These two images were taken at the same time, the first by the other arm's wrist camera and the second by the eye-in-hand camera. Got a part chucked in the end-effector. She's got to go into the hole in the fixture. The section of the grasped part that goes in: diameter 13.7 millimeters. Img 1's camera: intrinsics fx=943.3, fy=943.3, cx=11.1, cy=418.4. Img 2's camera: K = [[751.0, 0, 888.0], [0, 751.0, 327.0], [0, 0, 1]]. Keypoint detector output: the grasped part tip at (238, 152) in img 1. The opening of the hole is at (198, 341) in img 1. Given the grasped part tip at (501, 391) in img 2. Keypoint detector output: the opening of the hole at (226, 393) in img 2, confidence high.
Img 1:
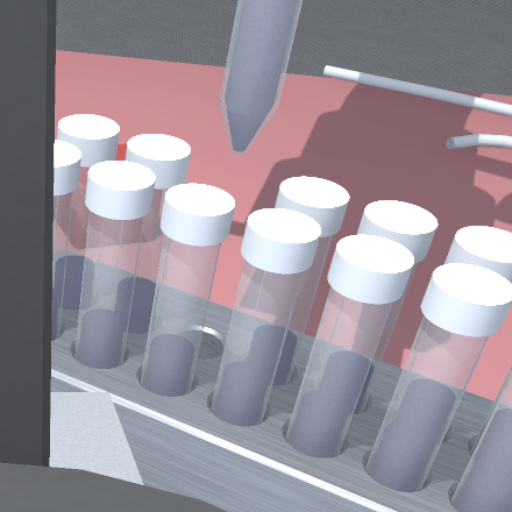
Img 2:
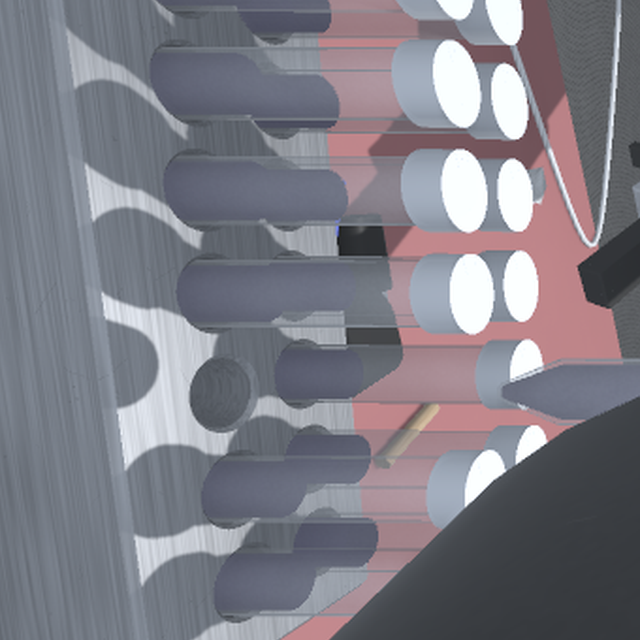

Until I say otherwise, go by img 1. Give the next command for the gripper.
It's lined up and straight, so push it straight in.
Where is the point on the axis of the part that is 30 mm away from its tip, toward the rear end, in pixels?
(264, 26)
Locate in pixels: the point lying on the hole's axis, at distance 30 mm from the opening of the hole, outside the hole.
(217, 249)
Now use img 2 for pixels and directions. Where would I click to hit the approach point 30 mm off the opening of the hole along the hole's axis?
(370, 393)
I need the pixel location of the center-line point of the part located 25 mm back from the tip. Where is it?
(620, 391)
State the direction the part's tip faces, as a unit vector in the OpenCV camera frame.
[-1.00, 0.00, 0.00]
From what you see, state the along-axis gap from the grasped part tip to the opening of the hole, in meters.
0.057 m
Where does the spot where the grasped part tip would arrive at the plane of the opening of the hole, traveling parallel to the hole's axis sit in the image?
(226, 391)
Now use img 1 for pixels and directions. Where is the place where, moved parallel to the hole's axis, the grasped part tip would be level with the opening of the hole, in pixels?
(199, 342)
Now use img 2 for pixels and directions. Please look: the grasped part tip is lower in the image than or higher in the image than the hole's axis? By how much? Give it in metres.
0.000 m
